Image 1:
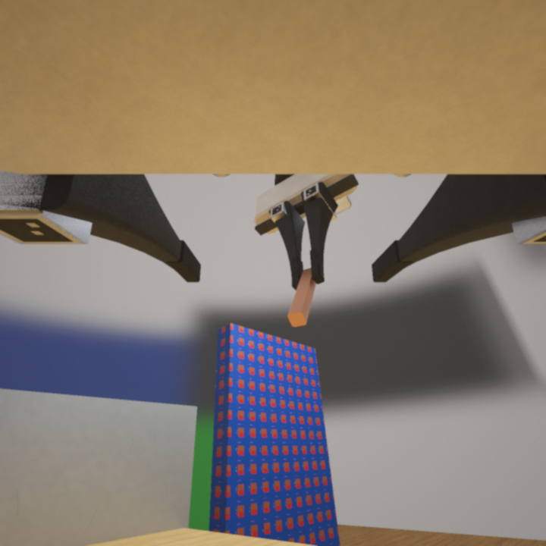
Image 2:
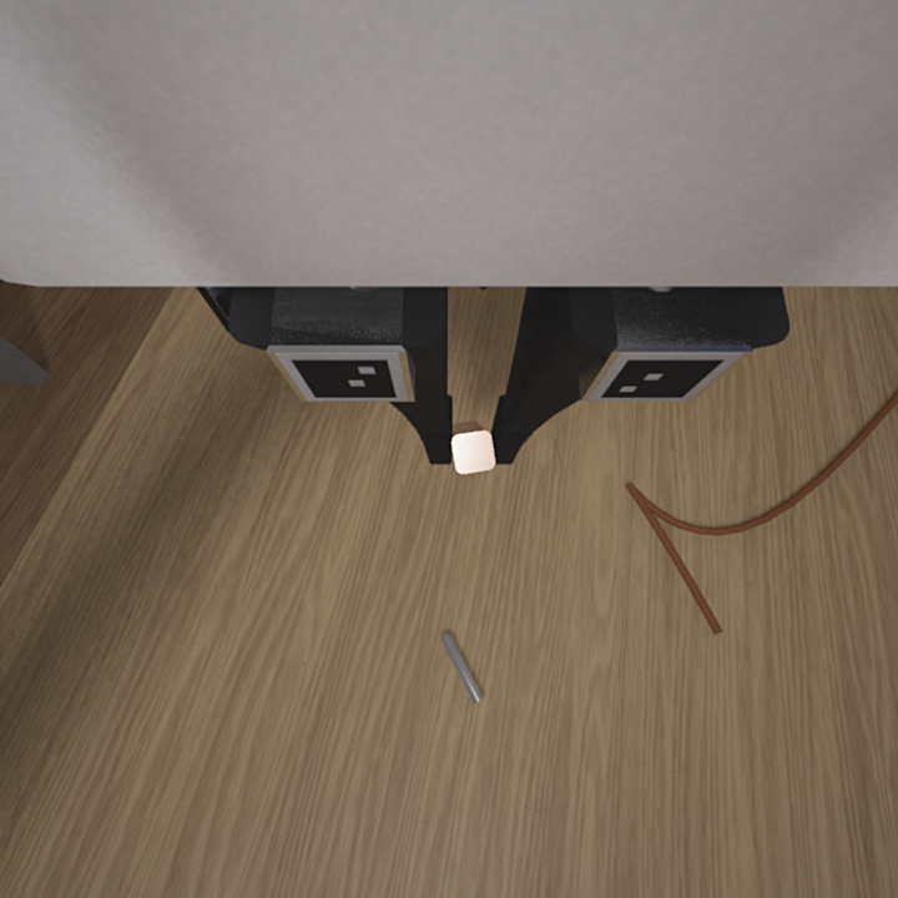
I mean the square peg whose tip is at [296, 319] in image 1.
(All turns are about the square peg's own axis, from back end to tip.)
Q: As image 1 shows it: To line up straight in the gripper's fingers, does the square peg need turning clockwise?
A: No
